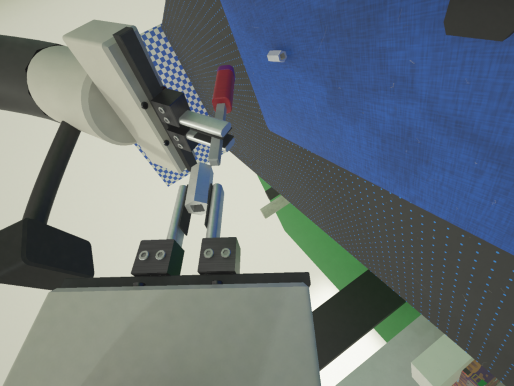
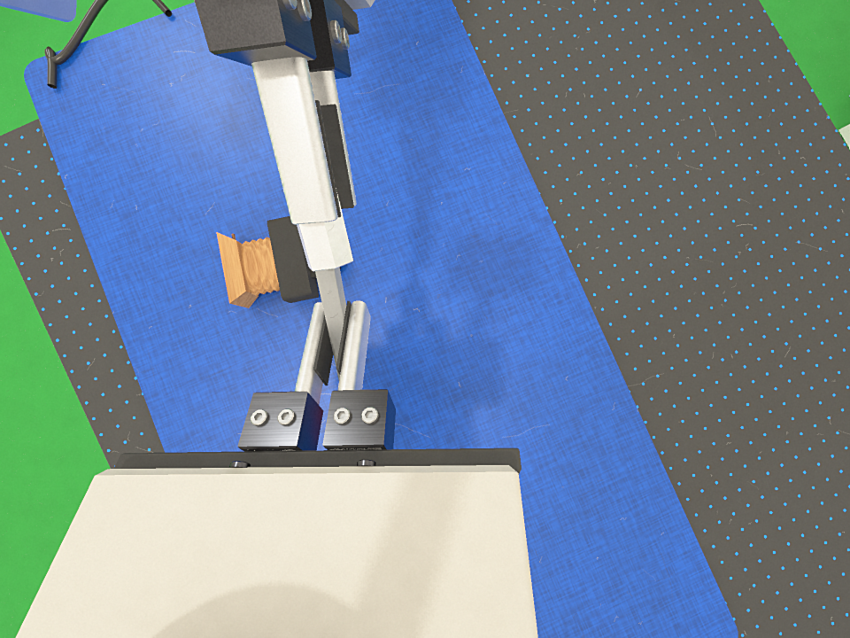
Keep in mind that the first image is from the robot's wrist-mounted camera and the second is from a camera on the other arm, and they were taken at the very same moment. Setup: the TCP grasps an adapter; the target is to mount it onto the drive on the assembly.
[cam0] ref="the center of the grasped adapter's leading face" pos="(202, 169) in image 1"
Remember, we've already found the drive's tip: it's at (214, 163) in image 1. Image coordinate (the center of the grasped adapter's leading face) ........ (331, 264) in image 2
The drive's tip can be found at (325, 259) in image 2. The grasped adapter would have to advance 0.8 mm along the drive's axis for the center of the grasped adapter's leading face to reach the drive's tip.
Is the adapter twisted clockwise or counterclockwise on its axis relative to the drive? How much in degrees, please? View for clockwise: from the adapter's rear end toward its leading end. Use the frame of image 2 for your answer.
1.4° clockwise
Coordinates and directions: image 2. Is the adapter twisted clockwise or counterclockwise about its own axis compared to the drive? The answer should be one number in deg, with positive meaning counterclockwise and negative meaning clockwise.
-1.4
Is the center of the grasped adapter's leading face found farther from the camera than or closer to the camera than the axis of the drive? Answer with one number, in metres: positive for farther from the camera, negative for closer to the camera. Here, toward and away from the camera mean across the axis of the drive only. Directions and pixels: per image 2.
-0.0094
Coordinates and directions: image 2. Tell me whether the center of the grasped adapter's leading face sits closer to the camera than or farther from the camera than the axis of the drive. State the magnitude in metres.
0.0094 m closer
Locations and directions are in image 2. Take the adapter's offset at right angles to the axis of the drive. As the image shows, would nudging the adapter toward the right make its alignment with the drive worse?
Yes
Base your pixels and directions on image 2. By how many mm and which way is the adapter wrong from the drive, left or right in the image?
1.3 mm right
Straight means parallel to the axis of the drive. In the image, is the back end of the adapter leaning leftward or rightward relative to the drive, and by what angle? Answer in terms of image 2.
Leftward, 3.5°
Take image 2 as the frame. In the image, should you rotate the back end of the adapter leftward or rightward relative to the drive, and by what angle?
Rightward, 3.5°
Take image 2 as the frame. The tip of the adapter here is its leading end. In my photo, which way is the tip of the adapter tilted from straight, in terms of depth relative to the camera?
Toward the camera
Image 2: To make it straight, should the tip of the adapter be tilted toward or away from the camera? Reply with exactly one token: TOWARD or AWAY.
AWAY
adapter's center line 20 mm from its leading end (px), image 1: (199, 194)
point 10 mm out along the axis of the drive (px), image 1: (212, 176)
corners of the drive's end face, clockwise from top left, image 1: (208, 160), (217, 160), (219, 166), (211, 166)
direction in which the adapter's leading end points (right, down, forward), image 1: [-0.06, -0.78, 0.62]
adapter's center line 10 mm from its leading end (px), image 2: (322, 231)
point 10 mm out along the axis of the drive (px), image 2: (319, 228)
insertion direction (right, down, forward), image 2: [0.07, 0.89, 0.46]
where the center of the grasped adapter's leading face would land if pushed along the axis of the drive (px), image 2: (331, 267)
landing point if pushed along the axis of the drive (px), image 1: (202, 168)
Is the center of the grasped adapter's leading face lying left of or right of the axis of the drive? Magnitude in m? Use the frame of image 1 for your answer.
0.0062 m left
